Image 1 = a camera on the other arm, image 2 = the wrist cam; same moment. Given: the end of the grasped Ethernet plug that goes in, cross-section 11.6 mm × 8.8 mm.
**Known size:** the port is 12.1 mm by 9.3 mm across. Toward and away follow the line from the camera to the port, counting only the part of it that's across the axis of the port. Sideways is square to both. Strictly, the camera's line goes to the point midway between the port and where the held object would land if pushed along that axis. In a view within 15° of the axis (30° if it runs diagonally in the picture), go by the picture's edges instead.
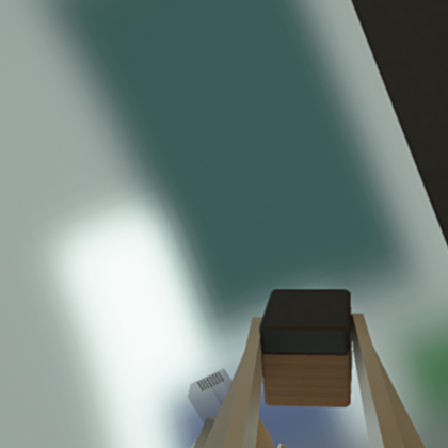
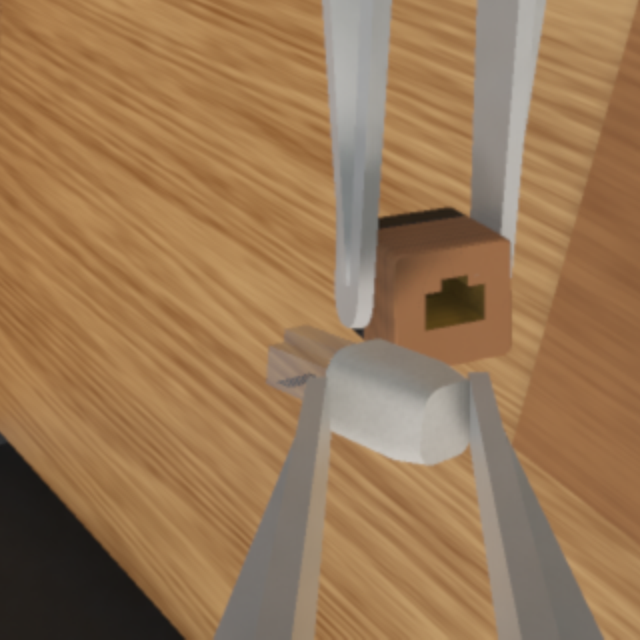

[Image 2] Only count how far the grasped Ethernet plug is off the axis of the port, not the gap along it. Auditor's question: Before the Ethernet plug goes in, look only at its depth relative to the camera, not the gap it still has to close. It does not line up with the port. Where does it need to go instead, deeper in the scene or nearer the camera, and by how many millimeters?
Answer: Deeper in the scene, 19.1 mm
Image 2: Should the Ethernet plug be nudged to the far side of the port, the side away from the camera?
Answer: Yes
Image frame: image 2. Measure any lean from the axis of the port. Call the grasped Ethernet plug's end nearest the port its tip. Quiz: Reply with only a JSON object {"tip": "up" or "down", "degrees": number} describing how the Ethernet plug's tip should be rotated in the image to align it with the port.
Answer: {"tip": "up", "degrees": 17}
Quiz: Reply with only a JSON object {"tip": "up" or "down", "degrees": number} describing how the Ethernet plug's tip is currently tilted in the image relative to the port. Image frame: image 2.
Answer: {"tip": "down", "degrees": 17}
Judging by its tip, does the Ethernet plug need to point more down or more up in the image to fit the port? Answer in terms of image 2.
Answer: up
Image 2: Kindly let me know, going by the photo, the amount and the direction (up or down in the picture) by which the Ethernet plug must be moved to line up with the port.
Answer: Up, 25.6 mm
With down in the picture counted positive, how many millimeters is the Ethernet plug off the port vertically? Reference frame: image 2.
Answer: 25.6 mm
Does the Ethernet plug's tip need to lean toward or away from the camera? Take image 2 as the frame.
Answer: It needs to lean away from the camera.
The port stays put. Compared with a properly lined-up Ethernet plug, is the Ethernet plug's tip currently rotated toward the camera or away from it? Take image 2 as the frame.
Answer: The tip is rotated 17° toward the camera.
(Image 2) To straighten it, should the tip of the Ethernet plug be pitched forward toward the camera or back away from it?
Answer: The tip should be pitched back away from the camera.
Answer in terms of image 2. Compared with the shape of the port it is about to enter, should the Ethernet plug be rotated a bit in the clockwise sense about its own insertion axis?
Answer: No
